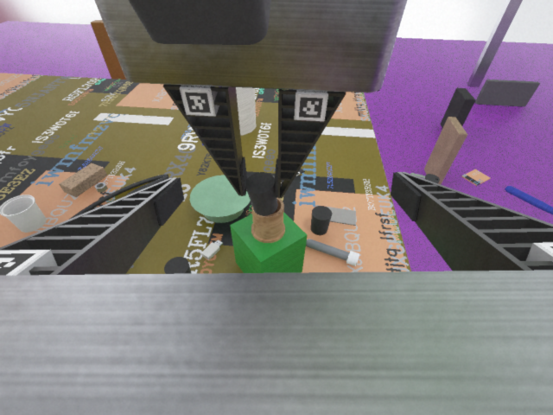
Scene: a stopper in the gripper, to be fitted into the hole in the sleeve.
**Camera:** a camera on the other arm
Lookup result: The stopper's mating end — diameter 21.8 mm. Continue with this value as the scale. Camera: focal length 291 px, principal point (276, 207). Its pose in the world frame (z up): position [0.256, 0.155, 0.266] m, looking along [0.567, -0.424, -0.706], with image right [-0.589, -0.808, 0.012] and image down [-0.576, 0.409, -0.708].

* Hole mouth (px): (267, 205)
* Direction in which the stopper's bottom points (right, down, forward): [0.13, 0.64, 0.75]
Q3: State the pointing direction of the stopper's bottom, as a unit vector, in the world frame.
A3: [-0.02, -0.16, -0.99]
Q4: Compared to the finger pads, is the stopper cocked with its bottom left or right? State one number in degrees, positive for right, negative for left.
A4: 7.7
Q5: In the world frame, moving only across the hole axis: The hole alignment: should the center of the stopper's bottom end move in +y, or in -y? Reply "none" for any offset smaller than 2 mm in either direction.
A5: -y
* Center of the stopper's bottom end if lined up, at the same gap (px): (267, 203)
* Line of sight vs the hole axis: 45.5 degrees
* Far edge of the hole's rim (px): (267, 196)
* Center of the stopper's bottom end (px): (265, 206)
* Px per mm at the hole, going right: 1.2
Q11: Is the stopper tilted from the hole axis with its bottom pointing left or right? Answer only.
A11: Right
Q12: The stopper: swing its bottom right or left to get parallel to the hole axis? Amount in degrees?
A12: Left, 8.2 degrees
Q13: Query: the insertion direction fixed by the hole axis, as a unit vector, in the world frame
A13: [0.00, 0.00, -1.00]
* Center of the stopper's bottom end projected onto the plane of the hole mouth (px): (265, 207)
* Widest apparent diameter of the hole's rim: 27 px
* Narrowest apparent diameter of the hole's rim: 19 px
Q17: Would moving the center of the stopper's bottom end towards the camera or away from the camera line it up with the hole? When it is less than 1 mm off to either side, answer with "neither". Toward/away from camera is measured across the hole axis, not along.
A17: Away
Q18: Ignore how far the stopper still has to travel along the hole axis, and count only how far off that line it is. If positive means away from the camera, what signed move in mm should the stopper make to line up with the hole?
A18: +3.2 mm
